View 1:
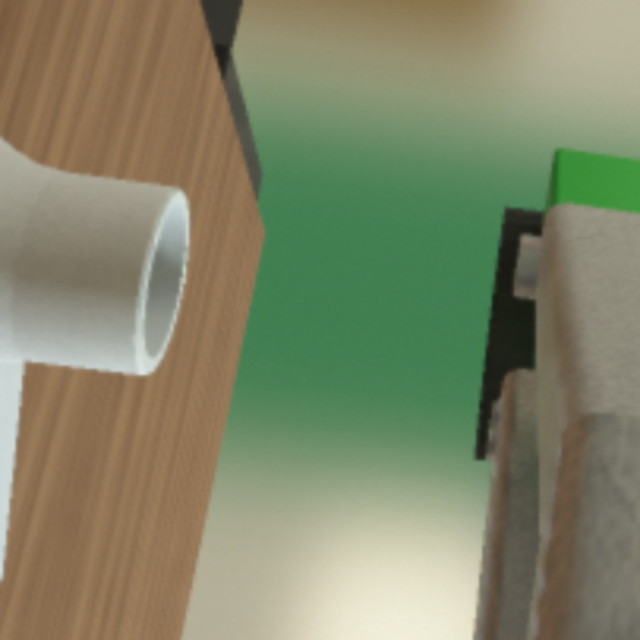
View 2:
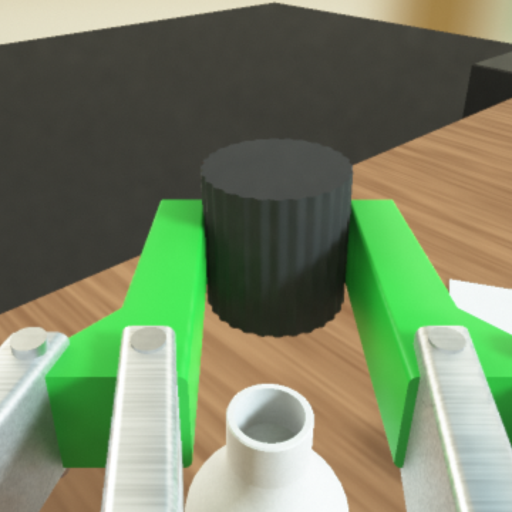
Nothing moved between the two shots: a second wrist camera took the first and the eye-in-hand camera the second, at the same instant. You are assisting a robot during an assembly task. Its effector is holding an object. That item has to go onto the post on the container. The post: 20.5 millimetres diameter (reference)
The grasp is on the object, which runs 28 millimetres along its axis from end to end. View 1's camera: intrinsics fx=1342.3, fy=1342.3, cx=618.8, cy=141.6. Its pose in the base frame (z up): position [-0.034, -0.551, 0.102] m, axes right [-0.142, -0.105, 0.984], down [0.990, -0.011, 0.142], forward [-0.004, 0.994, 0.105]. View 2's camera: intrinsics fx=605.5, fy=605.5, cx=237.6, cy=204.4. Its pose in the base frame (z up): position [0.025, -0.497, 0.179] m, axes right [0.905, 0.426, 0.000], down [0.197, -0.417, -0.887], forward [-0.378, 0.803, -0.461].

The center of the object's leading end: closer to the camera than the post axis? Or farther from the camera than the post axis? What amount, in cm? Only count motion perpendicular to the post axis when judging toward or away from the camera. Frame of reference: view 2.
Closer, 0.15 cm
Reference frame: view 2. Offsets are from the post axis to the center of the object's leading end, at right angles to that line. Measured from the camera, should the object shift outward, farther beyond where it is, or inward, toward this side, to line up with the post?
Outward
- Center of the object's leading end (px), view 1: (489, 331)
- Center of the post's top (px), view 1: (165, 281)
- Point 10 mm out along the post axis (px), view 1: (258, 292)
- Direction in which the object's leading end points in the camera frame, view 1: [-0.99, -0.12, -0.10]
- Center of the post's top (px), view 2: (269, 414)
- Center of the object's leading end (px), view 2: (275, 293)
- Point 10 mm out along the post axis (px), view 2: (270, 382)
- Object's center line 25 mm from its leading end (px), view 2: (276, 182)
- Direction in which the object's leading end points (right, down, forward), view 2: [0.02, 0.89, 0.46]
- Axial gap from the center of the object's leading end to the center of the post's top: 3.56 cm
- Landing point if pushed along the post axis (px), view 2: (270, 419)
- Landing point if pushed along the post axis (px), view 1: (162, 289)
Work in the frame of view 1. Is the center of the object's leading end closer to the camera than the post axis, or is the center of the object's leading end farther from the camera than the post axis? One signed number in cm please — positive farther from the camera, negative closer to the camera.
-0.11
